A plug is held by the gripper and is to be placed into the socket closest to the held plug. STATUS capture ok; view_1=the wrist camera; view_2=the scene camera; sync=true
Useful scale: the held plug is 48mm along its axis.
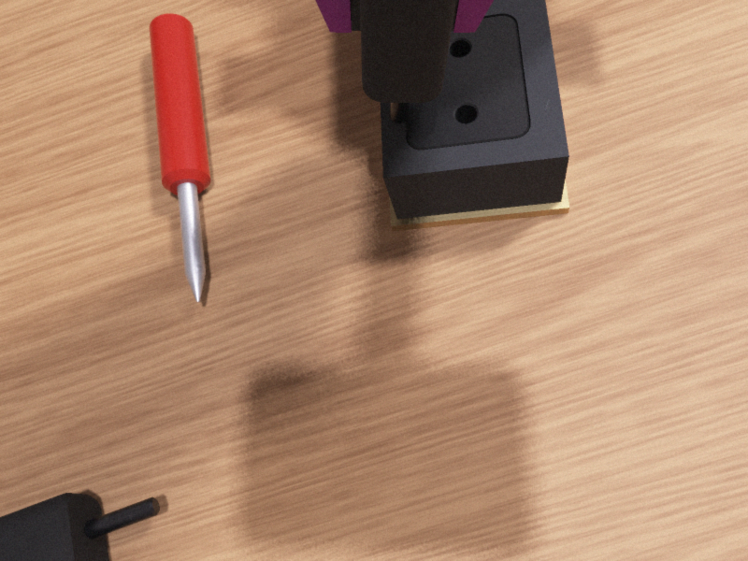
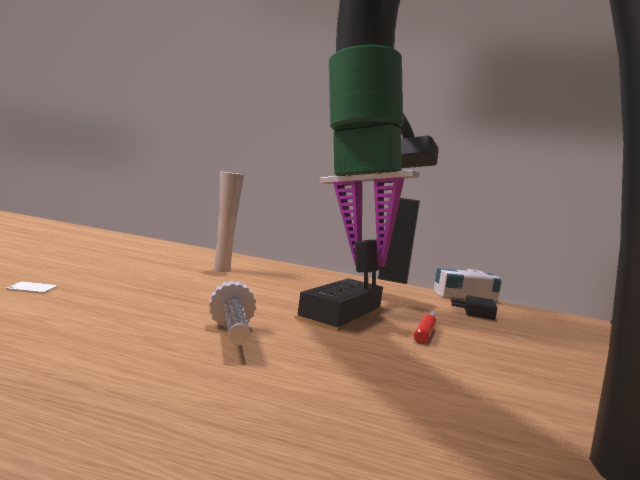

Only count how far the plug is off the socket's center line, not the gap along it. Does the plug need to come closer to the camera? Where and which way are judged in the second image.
No.
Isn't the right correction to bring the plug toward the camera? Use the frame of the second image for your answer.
No
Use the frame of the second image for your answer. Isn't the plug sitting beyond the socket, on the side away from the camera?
No
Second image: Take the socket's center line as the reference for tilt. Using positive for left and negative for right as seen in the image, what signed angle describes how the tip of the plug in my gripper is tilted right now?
-9.4°
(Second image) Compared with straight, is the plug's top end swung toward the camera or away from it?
The top end is swung away from the camera.
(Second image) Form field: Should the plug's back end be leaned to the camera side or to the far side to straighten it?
The back end should be leaned 4.2° to the camera side.
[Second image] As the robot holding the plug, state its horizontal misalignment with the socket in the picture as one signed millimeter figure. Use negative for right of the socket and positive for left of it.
-14.1 mm
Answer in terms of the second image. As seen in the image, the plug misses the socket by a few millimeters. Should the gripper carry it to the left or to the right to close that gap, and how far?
To the left, 14.1 mm
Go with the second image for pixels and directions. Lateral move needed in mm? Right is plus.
-14.1 mm
